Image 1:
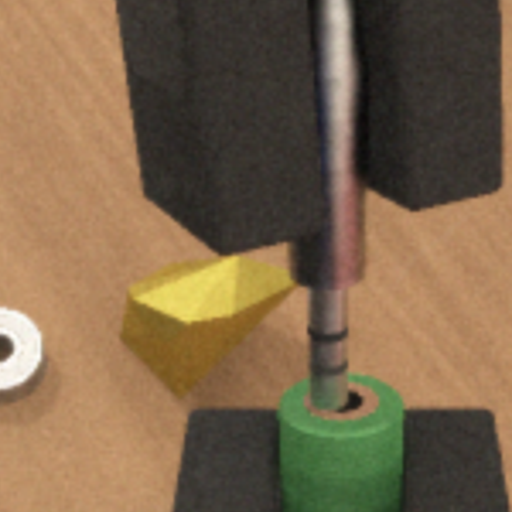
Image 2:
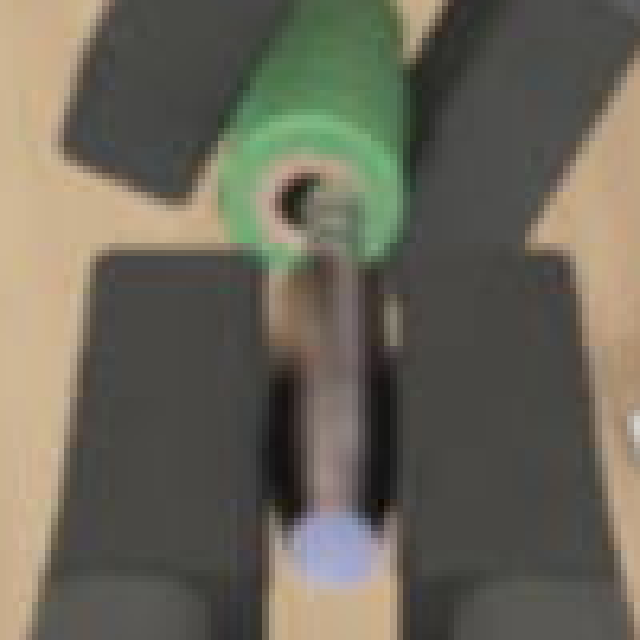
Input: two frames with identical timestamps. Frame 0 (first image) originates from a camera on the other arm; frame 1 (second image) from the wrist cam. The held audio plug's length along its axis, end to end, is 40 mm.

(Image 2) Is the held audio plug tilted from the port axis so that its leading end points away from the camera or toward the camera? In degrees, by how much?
Away, 4 degrees
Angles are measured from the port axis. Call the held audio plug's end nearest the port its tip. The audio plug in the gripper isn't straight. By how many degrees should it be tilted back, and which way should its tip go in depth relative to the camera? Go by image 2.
4°, tip toward the camera
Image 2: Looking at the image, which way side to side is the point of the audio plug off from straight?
Left
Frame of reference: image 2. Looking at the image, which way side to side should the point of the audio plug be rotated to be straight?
Right
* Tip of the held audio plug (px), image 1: (328, 403)
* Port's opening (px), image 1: (341, 401)
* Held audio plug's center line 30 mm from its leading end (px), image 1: (325, 93)
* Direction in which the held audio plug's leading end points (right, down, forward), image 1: [0.00, 0.83, 0.56]
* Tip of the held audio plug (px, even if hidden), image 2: (333, 201)
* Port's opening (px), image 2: (309, 203)
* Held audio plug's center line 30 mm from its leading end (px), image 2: (333, 448)
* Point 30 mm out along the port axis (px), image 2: (282, 486)
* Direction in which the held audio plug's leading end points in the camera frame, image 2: [0.00, -0.42, 0.91]
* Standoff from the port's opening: 0.0002 m
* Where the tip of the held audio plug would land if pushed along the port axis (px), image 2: (333, 199)
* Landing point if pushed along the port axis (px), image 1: (328, 406)
